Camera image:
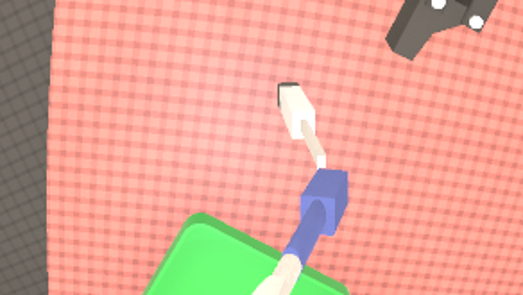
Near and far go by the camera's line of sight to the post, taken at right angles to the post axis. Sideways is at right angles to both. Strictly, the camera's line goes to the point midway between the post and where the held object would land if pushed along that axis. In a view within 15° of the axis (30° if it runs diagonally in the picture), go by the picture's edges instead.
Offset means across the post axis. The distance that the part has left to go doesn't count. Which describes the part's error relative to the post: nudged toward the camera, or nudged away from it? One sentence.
It's nudged away from the camera.
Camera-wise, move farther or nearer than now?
Nearer
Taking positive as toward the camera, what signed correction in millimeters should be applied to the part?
+1.2 mm
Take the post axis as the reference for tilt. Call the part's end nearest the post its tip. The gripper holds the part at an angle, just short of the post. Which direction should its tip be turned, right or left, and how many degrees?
Left, 20 degrees
